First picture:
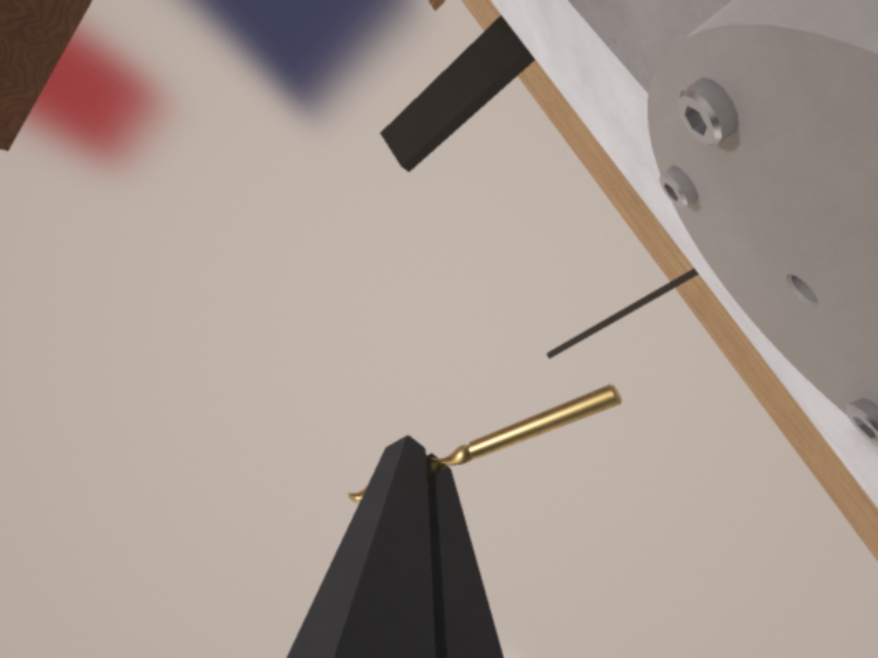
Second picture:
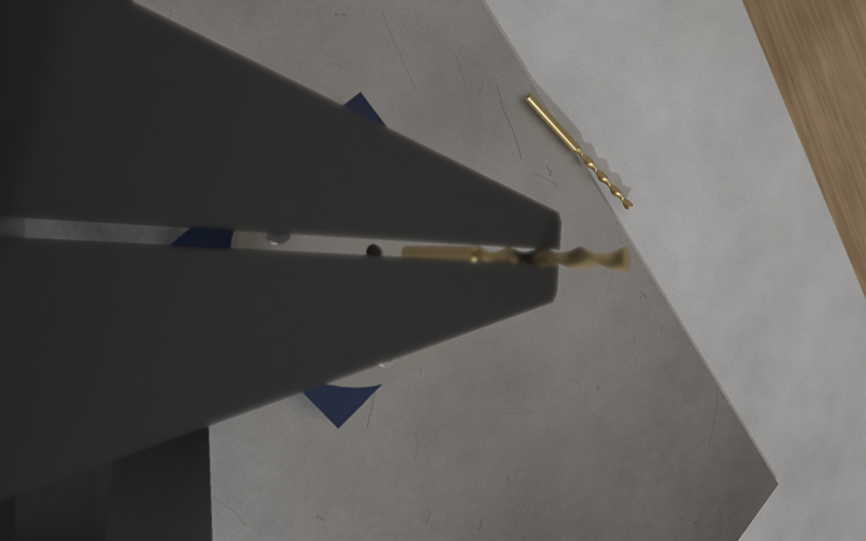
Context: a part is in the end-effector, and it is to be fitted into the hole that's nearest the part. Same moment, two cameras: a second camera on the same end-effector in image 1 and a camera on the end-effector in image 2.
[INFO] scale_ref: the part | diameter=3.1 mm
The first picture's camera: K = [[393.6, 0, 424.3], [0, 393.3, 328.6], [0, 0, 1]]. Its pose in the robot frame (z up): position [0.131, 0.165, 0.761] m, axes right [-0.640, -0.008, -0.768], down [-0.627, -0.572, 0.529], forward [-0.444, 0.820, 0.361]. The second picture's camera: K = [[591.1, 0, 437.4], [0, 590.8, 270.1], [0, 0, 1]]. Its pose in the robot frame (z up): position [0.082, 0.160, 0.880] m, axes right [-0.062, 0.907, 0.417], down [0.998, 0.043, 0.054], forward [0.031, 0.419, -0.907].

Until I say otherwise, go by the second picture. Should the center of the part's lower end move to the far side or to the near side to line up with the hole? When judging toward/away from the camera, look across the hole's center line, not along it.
Far side
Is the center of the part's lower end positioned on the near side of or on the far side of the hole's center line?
Near side
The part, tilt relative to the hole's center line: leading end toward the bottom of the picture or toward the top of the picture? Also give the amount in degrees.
1 deg down
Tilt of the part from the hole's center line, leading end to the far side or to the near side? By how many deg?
7 deg to the near side
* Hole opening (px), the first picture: (801, 290)
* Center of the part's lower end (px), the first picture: (617, 393)
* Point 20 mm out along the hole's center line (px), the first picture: (644, 370)
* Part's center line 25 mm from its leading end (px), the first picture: (476, 449)
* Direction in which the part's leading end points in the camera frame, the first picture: [0.75, -0.47, -0.47]
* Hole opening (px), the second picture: (374, 252)
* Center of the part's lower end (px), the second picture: (407, 253)
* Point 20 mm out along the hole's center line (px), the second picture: (404, 254)
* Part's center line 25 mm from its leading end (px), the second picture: (477, 255)
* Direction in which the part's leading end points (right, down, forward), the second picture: [-0.53, -0.04, 0.85]
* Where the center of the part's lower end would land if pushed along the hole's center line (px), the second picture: (370, 250)
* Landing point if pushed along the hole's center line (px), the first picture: (810, 297)
